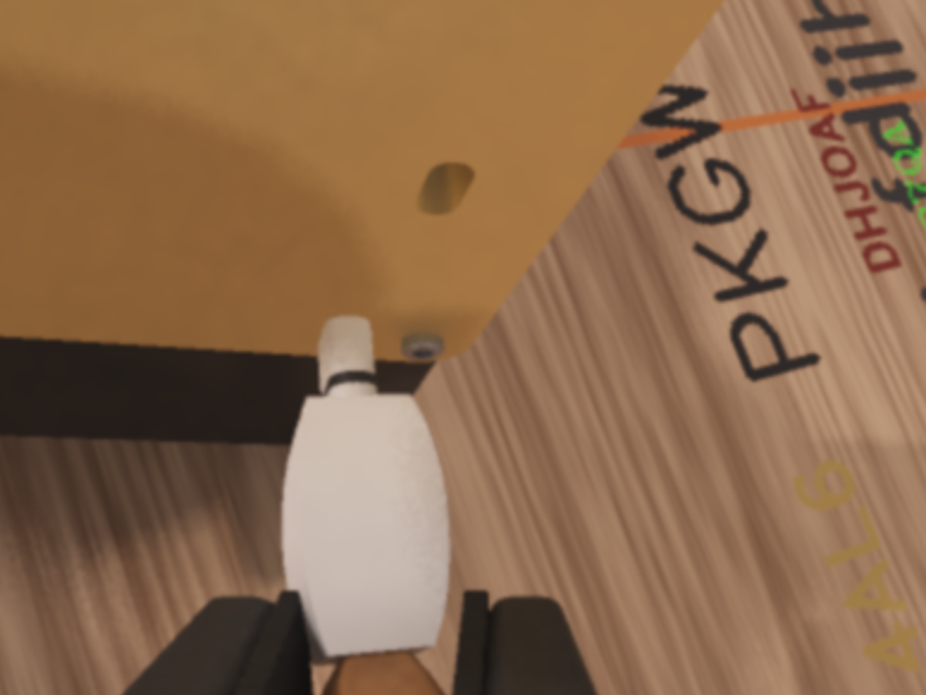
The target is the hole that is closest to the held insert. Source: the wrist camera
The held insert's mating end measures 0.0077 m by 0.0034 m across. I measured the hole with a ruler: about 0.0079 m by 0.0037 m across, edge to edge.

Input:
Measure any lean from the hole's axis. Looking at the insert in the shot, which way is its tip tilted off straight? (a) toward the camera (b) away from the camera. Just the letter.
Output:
a
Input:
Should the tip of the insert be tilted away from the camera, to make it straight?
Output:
Yes
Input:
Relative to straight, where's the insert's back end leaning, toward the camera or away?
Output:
It's leaning away from the camera.
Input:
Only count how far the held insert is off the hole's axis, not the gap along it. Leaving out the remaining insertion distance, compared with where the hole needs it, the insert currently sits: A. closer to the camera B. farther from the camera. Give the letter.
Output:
B
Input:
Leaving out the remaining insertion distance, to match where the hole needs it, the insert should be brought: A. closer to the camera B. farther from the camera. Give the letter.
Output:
A
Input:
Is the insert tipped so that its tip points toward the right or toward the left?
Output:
Its tip points toward the left.
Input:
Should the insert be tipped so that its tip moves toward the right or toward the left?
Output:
Its tip should move toward the right.
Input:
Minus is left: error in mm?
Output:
-8.4 mm
